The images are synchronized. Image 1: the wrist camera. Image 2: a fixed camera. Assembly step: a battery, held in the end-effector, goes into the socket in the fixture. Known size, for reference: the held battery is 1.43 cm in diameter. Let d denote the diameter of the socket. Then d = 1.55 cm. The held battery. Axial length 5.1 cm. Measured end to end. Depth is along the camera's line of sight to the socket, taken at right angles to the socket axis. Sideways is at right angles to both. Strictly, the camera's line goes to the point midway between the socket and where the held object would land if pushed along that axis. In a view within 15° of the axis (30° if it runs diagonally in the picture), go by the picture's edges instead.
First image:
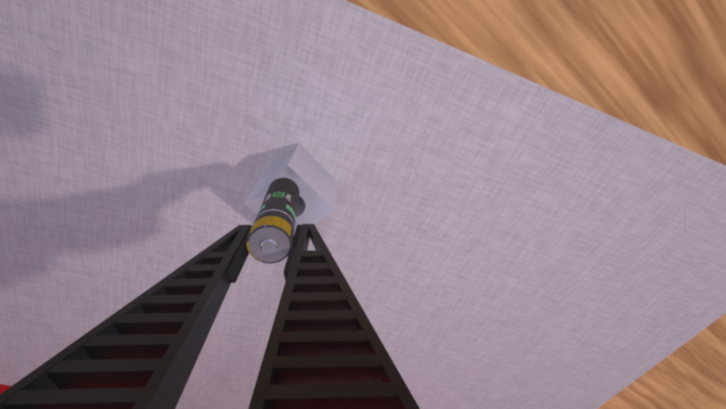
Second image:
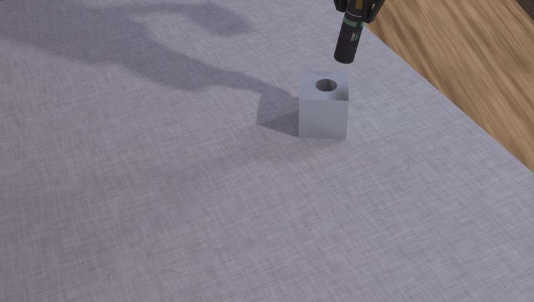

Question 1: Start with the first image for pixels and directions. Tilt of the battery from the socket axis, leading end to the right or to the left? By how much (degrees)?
left, 3 deg
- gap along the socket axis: 15.3 mm
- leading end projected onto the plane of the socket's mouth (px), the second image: (342, 76)
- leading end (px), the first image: (284, 191)

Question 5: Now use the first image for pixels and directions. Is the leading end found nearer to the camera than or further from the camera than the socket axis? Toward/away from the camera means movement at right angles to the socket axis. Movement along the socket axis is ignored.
nearer

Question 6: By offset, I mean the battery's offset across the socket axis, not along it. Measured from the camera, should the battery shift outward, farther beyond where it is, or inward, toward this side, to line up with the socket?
Outward
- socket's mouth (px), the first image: (291, 205)
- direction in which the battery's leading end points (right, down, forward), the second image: [-0.15, 0.74, 0.65]

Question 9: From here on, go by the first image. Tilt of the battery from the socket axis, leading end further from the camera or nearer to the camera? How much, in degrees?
further, 10 deg
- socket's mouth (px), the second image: (326, 85)
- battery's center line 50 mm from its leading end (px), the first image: (269, 245)
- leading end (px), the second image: (343, 58)
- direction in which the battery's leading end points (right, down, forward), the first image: [-0.14, -0.37, 0.92]
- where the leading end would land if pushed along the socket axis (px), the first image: (290, 178)
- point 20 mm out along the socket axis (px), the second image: (327, 61)
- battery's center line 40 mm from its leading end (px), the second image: (357, 7)
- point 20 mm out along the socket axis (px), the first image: (283, 226)

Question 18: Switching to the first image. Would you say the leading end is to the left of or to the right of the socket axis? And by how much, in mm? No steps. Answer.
left, 5.7 mm

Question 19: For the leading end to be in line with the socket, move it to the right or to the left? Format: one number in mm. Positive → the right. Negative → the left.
5.7

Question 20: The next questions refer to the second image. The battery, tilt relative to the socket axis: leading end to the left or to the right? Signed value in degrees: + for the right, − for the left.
-10

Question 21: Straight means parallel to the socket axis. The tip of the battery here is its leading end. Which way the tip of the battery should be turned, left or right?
It should be turned to the right.
